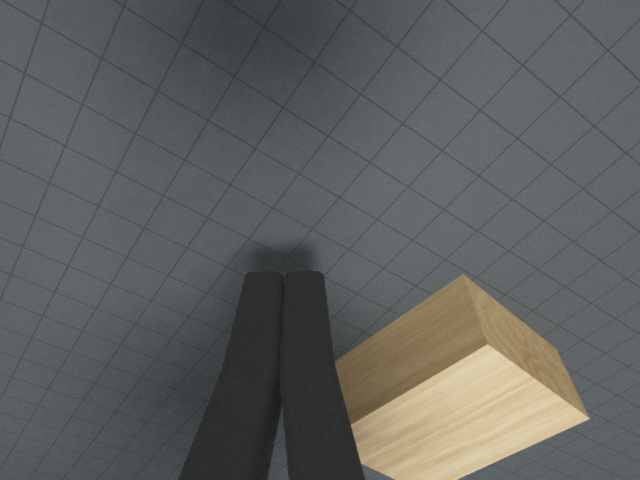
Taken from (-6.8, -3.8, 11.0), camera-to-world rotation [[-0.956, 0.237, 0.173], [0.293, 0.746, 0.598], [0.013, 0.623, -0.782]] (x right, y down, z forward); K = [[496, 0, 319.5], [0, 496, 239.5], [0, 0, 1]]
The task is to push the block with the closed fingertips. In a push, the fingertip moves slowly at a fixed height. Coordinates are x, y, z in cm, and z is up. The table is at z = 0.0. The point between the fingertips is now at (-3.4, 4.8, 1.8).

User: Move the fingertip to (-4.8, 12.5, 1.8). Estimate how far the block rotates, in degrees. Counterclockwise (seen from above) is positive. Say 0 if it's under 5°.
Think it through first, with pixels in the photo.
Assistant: The push goes from (285, 297) to (399, 439).
In the photo, it goes mostly down.
The center of mass is at (442, 394). Projected to the push's height, it's at (445, 406).
The push's line passes left of the center of mass.
Pushing down, left of the center of mass, turns it counterclockwise.
Answer: 45

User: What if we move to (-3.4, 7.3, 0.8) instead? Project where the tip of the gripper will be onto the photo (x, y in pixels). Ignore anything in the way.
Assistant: (314, 328)

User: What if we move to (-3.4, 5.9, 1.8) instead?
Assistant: (299, 325)

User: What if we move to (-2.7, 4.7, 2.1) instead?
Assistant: (261, 310)

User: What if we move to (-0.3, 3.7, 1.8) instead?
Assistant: (159, 293)

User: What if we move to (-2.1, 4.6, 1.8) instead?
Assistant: (237, 302)

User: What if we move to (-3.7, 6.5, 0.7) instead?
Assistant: (317, 308)
